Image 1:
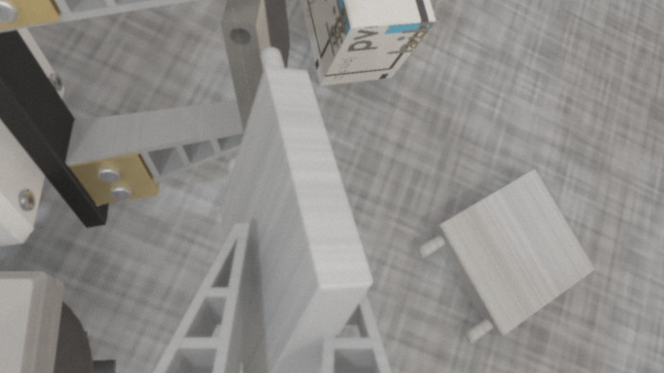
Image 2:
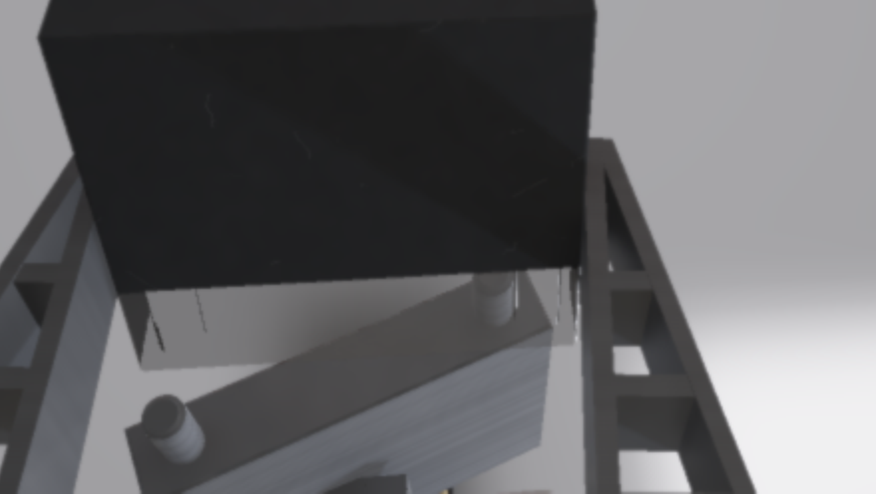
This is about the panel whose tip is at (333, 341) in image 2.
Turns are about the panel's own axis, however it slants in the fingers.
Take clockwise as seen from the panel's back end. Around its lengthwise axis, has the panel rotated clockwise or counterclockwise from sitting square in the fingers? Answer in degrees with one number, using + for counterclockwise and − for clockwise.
-20
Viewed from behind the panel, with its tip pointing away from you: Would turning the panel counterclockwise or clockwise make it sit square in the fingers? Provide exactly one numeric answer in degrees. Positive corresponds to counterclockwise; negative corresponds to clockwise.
20
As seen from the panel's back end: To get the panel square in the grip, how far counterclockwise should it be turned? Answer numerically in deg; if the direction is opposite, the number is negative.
20
